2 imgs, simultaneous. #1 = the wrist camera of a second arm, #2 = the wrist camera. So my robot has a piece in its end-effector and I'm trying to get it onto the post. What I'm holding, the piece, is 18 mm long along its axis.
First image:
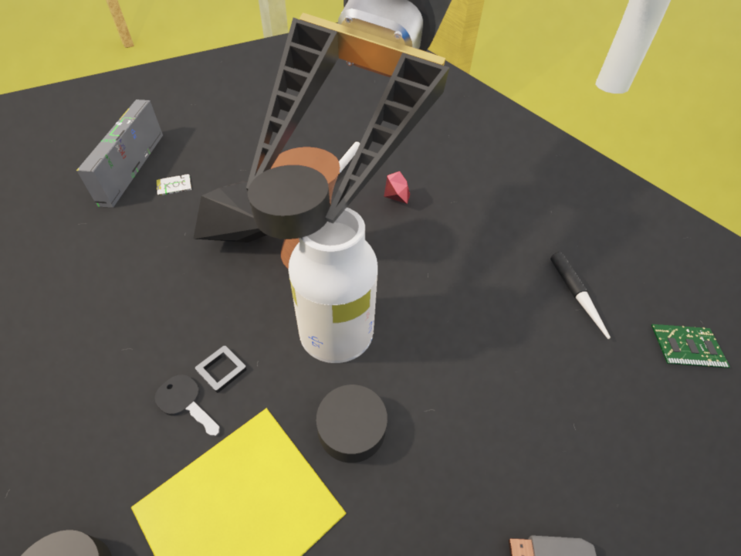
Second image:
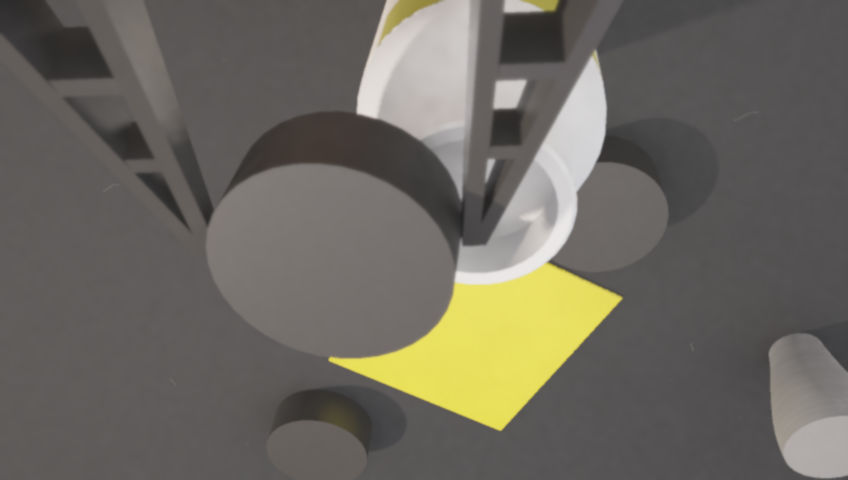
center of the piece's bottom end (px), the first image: (292, 212)
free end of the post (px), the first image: (331, 226)
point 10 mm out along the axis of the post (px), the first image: (330, 213)
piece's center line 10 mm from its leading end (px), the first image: (290, 199)
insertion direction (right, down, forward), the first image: [-0.03, 0.64, 0.76]
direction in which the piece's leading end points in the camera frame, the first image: [0.00, 0.64, 0.77]
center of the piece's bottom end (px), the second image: (348, 212)
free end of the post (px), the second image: (475, 210)
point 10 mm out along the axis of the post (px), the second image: (474, 241)
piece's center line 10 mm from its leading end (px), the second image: (338, 243)
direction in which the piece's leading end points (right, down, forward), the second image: [0.11, -0.61, 0.78]
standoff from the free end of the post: 2 mm
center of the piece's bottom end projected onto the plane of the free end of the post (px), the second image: (350, 206)
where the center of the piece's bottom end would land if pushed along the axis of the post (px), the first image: (293, 215)
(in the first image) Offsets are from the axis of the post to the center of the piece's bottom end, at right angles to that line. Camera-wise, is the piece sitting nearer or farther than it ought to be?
farther
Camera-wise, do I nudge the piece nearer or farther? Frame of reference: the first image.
nearer
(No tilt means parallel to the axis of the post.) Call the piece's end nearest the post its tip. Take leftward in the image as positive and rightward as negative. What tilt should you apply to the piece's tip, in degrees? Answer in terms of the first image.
2°
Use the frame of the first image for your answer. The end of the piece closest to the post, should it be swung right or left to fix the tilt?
It should be swung left.
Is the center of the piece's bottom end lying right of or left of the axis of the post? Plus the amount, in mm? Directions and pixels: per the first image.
22 mm left
